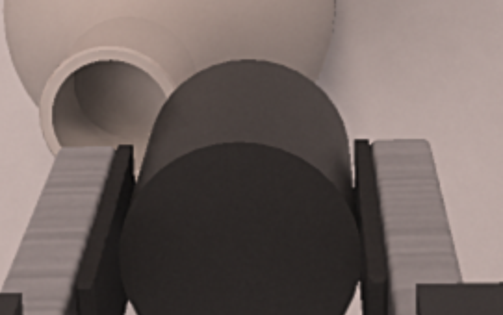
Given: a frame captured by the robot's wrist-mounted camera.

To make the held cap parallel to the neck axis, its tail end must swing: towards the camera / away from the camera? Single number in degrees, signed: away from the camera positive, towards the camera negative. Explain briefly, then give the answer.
If it were straight, the held cap would be seen about 22° from end-on
It's seen about 22° from end-on
Its tail end leans 22 - 22 = 0°
So: 0
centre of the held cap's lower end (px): [249, 155]
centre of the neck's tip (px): [111, 118]
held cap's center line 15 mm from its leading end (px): [242, 226]
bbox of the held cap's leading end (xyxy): [149, 58, 349, 250]
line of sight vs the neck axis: 23°
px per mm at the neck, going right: 10.8
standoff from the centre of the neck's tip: 2.0 mm
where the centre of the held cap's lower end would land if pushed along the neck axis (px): [251, 146]
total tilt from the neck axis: 3°
